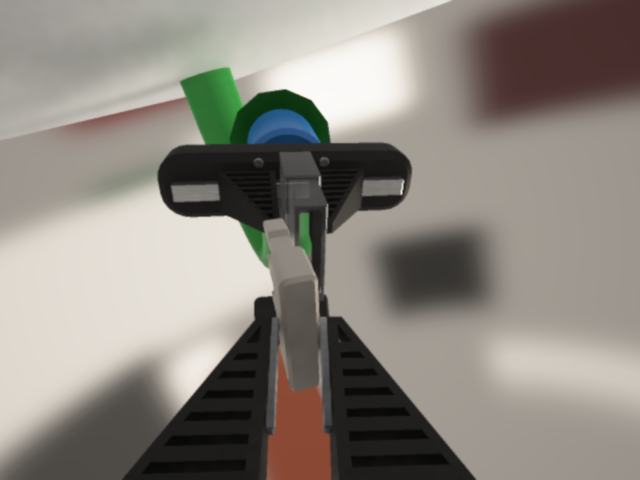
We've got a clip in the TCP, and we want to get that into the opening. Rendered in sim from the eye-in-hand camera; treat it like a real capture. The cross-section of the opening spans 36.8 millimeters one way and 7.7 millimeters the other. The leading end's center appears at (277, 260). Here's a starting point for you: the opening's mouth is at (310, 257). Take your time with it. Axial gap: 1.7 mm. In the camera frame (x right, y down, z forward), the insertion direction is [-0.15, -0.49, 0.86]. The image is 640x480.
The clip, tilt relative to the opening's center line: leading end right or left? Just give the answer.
left
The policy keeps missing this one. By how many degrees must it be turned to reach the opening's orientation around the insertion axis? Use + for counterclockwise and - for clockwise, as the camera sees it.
-3.7°
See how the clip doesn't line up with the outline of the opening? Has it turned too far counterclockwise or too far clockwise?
counterclockwise
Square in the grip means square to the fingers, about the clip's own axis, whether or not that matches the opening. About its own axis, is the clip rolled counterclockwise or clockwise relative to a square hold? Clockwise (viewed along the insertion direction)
counterclockwise
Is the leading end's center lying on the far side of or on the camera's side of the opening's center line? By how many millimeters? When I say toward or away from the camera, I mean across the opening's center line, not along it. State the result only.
2 mm to the camera's side
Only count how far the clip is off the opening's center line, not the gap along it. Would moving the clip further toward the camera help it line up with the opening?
No
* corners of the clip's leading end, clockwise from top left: (262, 220), (282, 217), (290, 294), (272, 298)
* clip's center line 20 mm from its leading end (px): (288, 295)
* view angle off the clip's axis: 33.8°
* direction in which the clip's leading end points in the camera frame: [-0.27, -0.48, 0.83]
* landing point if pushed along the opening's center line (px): (277, 257)
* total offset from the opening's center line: 12 mm
